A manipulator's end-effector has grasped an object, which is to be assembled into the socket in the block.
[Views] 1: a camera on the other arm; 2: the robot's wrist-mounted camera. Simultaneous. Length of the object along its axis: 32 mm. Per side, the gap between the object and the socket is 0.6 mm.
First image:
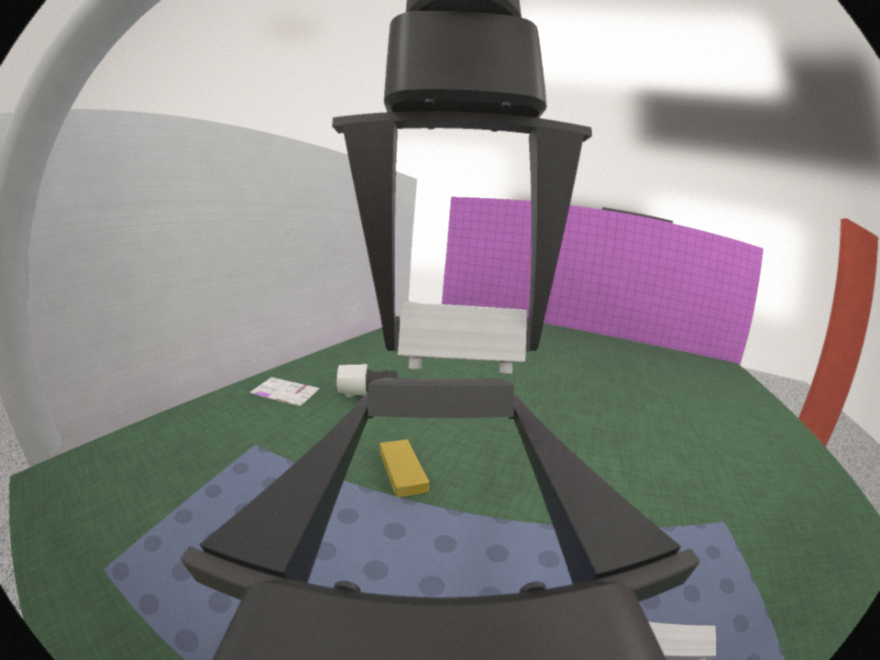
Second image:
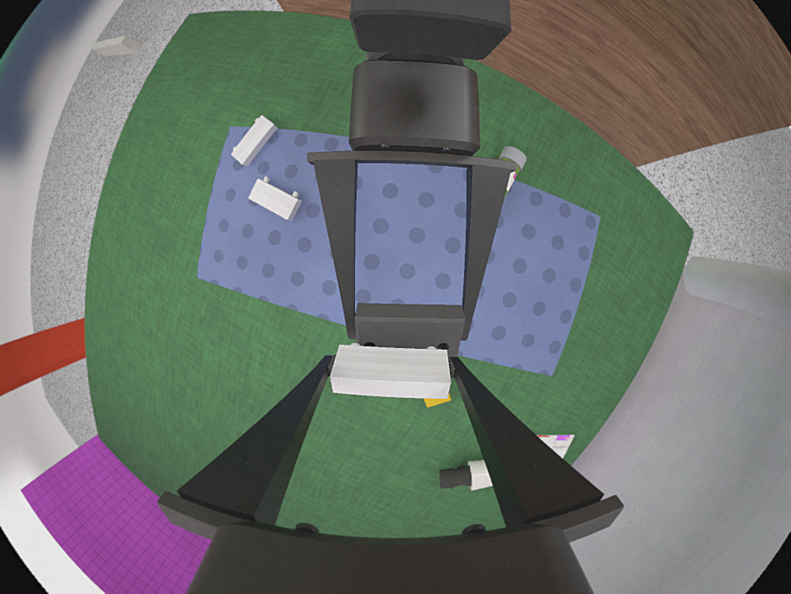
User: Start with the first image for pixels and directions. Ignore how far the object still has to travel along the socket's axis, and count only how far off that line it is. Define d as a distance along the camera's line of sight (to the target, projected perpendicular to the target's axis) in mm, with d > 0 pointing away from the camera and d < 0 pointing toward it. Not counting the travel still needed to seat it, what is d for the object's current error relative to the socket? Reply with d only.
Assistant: -2.2
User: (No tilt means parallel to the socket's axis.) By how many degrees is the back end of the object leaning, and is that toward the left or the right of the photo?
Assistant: 3°, toward the right.
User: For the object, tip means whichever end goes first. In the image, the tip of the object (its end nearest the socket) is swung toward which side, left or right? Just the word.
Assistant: left
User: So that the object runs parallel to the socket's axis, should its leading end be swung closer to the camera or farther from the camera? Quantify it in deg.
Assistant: closer, 1°
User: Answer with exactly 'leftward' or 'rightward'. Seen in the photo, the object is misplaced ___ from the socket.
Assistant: rightward
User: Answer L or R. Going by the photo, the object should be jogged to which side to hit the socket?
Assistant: L
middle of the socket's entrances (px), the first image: [443, 379]
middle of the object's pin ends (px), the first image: [460, 371]
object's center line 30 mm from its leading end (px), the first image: [463, 311]
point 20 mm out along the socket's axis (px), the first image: [444, 339]
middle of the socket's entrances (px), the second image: [406, 347]
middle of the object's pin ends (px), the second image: [393, 348]
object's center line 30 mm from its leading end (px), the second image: [390, 386]
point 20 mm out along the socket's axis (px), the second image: [407, 371]
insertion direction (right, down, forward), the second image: [-0.01, -0.53, 0.85]
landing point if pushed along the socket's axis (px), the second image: [393, 344]
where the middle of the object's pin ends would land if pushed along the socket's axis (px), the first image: [460, 379]
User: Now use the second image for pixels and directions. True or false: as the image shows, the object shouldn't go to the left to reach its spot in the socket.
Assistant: True
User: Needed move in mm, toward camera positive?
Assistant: -3.0 mm
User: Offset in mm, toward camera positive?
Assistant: 3.0 mm
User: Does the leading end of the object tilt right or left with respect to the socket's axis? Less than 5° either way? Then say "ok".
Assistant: ok
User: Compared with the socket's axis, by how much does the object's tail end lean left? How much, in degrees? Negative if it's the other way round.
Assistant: +3
